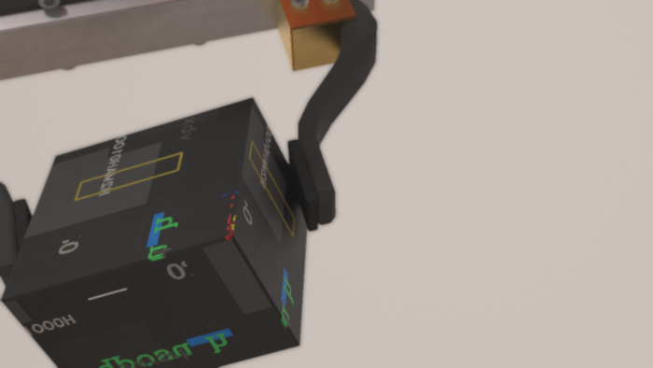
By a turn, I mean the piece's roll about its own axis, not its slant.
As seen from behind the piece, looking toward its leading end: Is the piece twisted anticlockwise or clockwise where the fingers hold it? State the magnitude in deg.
17 deg clockwise
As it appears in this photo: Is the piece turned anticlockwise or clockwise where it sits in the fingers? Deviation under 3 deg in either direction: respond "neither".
Anticlockwise
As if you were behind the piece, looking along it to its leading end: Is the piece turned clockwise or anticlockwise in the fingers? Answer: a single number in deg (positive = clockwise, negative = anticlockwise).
17
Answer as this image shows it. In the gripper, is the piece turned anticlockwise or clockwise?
Anticlockwise
